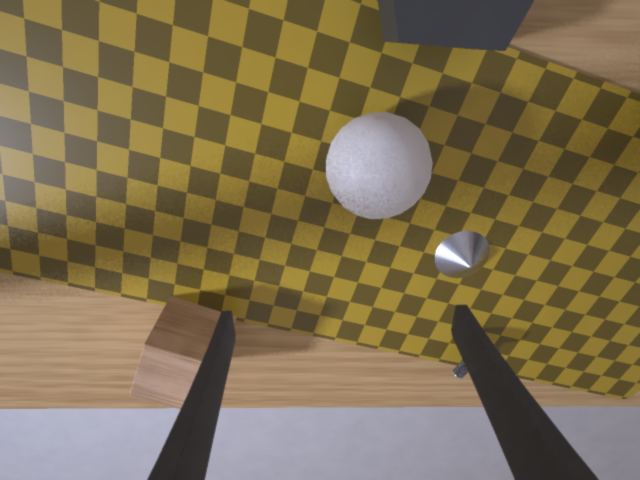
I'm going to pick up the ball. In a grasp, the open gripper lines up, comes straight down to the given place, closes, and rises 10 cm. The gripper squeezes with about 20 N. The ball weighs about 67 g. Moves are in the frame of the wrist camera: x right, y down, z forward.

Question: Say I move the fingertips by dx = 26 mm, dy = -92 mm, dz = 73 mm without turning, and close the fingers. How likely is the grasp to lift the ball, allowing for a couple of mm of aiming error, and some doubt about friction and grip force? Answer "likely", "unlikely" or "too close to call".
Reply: unlikely

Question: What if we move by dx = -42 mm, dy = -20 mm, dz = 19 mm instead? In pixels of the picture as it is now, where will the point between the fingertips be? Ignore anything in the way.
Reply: (227, 254)

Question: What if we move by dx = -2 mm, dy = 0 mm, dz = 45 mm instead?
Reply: (332, 298)

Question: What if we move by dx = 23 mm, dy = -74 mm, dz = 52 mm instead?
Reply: (386, 134)

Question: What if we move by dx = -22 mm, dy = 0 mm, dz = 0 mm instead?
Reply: (276, 320)

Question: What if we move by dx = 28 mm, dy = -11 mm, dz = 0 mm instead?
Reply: (431, 285)

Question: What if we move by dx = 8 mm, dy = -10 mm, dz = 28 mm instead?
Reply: (359, 281)

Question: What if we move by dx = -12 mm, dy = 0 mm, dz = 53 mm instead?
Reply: (310, 295)

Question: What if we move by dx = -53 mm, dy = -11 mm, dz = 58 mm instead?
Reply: (224, 271)
